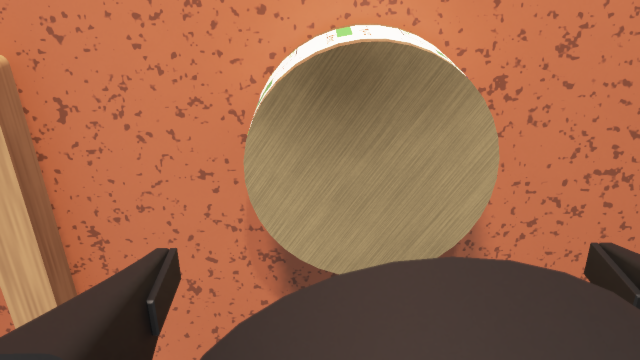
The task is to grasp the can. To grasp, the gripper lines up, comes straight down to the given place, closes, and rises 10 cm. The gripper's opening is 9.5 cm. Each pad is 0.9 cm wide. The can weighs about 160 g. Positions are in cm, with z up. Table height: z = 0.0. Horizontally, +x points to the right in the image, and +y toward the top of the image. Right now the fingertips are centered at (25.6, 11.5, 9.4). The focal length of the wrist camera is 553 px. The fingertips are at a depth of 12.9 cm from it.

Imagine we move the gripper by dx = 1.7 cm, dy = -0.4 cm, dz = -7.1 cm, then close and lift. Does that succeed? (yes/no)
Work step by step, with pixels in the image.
Open fingertips: (273, 160) and (541, 157)
Their height above the table: 2.3 cm
Way in: a finger hits the can at (266, 163).
Answer: no

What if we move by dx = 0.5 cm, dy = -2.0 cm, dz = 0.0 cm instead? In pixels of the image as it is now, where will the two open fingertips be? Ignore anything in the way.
(208, 330) and (591, 325)
